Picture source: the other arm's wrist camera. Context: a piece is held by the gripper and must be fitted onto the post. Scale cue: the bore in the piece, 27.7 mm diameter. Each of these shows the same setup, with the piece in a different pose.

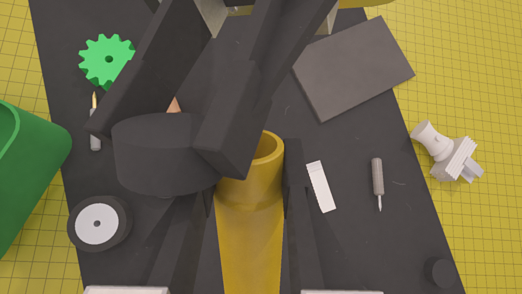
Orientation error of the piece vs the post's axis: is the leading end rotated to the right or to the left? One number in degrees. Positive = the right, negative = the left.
-6.2
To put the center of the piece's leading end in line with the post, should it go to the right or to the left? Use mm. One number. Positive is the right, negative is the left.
+24.8

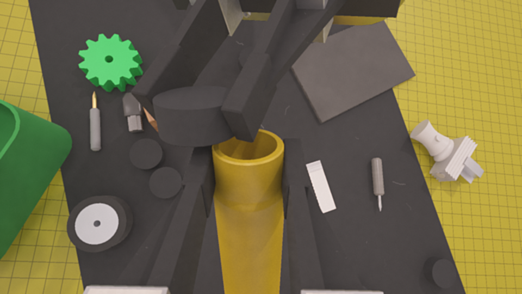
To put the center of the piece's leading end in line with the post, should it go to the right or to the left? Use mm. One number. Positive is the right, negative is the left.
+17.3

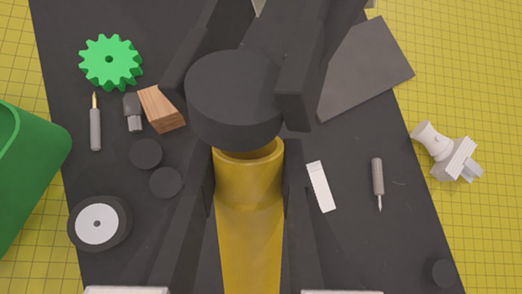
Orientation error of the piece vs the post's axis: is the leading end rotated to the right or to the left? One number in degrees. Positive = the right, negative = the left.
-4.7
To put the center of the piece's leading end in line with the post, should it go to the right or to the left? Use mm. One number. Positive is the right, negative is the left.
+3.4

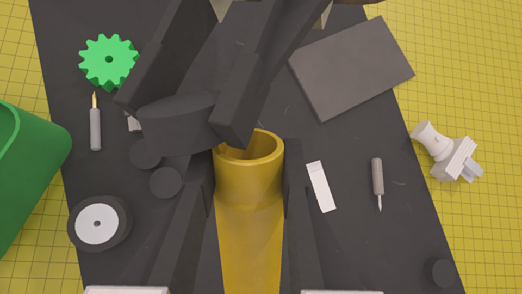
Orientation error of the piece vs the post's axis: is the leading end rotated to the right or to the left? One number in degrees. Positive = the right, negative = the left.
+7.1
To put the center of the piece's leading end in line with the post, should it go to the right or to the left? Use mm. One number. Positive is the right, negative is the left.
+20.1

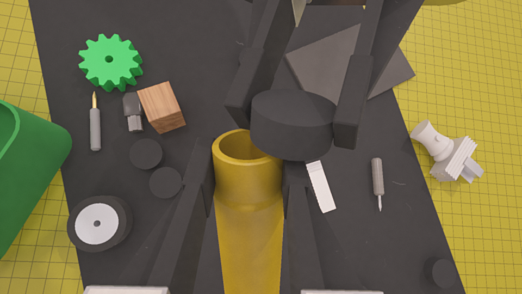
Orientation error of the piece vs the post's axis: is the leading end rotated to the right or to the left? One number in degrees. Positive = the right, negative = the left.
-4.6
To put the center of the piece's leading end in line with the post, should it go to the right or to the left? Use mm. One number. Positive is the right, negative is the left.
-15.7

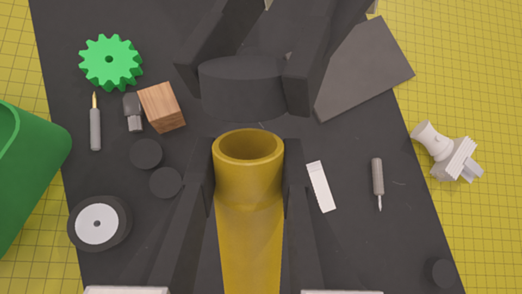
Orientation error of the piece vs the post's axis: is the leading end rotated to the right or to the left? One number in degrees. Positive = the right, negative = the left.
0.0
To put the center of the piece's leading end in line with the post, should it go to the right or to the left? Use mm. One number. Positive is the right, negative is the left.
0.0

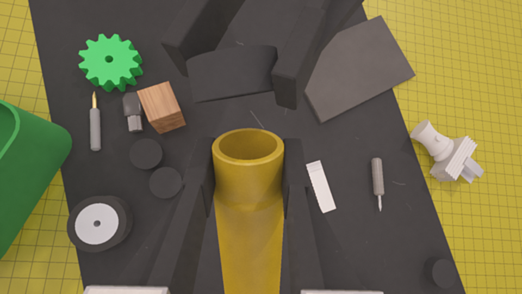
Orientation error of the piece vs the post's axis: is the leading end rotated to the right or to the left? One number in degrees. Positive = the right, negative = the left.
+7.9
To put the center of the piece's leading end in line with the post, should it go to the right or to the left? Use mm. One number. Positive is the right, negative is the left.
+2.7
